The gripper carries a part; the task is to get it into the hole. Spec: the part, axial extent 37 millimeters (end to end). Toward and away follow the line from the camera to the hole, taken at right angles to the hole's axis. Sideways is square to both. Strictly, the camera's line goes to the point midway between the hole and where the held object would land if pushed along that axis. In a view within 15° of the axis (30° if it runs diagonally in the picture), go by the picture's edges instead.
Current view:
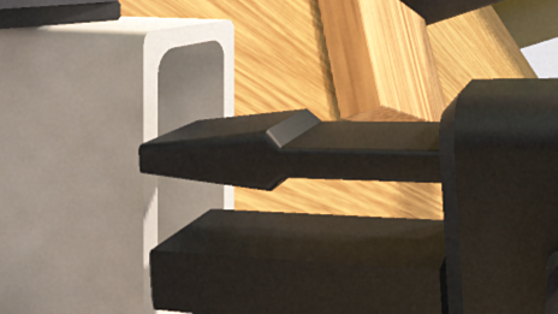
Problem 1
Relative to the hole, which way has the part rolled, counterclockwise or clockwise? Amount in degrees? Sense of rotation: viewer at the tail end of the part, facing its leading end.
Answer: 0°
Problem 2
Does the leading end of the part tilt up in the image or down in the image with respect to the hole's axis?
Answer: Down
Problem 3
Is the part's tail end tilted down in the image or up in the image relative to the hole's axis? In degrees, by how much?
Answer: Up, 4°
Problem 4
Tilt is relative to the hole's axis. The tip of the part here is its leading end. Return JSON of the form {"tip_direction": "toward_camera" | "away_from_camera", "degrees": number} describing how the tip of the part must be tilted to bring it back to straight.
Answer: {"tip_direction": "away_from_camera", "degrees": 2}
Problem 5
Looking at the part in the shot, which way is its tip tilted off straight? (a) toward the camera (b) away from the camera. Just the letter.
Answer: a
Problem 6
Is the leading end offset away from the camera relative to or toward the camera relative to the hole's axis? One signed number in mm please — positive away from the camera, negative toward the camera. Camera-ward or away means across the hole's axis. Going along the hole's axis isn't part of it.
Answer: -4
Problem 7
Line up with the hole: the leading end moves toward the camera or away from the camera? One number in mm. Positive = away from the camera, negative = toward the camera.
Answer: 4
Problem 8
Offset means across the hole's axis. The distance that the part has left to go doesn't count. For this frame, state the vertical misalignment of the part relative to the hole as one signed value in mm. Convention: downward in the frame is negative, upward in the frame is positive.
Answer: -6 mm
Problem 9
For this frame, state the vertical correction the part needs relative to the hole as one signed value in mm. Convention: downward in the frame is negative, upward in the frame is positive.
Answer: +6 mm
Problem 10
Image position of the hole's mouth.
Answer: (193, 173)
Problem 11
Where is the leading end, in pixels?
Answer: (178, 254)
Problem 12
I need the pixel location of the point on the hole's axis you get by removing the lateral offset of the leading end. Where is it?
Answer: (222, 177)
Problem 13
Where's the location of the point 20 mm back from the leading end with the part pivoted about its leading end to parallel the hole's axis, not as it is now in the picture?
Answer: (465, 303)
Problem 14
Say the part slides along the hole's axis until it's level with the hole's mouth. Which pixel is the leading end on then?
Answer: (146, 249)
